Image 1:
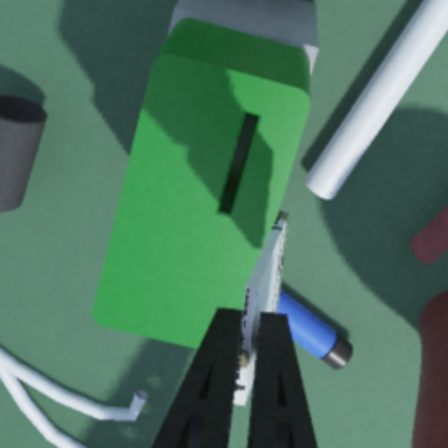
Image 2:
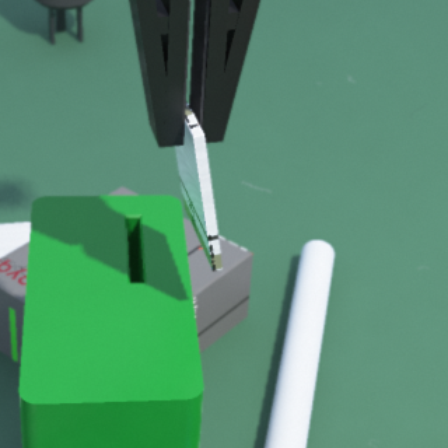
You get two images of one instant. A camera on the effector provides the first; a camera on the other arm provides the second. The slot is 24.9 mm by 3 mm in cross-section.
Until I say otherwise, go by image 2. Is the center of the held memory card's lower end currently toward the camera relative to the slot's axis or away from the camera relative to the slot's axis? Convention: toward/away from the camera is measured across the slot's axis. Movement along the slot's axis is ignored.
Toward
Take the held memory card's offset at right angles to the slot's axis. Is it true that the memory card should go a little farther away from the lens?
Yes
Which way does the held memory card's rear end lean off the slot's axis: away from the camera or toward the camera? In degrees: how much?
Toward, 1°
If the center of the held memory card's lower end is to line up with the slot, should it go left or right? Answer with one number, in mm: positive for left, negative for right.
+14.6
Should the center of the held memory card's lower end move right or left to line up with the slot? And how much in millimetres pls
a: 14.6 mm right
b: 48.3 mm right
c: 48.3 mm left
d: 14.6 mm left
d
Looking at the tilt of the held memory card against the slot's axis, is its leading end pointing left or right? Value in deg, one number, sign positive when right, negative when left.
+9
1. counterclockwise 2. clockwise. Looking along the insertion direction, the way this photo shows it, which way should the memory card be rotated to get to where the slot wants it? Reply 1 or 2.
2
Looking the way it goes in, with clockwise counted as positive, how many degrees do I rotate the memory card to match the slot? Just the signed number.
+10
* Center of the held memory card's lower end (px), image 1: [278, 262]
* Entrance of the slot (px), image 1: [238, 165]
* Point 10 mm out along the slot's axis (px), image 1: [234, 184]
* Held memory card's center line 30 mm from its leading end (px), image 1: [247, 341]
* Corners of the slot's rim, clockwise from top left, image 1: [245, 112], [259, 116], [230, 215], [217, 212]
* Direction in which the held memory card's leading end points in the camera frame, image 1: [0.14, -0.26, 0.96]
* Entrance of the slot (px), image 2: [135, 247]
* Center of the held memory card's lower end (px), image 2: [203, 238]
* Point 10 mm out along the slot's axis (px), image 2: [135, 210]
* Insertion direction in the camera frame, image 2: [-0.07, 0.82, 0.56]
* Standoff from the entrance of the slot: 12.4 mm
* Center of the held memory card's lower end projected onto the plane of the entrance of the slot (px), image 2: [200, 284]
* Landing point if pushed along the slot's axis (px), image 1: [280, 233]
